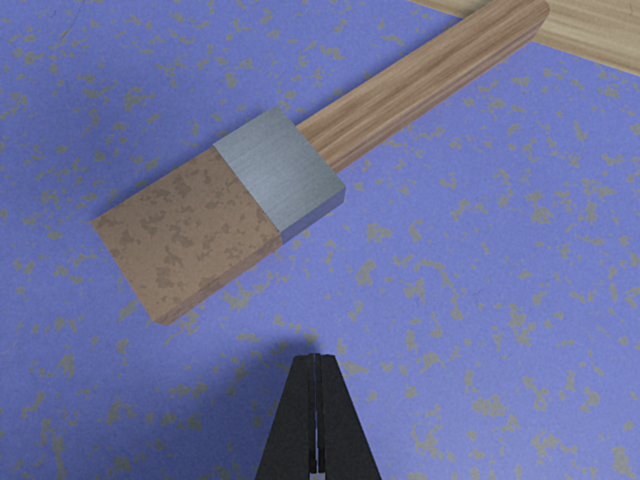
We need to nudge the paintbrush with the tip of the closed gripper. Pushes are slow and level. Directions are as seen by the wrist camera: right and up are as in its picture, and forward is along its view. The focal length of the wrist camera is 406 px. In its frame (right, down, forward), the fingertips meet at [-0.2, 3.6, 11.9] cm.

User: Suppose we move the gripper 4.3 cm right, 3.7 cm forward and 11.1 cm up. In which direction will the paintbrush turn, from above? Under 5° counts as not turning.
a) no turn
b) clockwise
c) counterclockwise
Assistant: c
